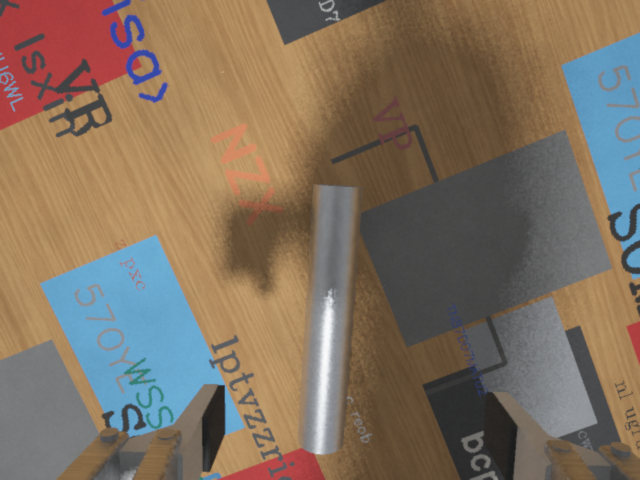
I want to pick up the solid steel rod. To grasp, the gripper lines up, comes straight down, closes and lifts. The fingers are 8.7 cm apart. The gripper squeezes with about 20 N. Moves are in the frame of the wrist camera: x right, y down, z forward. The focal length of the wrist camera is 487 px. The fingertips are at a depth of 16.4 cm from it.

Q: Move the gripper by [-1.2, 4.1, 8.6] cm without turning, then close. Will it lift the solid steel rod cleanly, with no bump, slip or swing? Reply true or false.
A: false
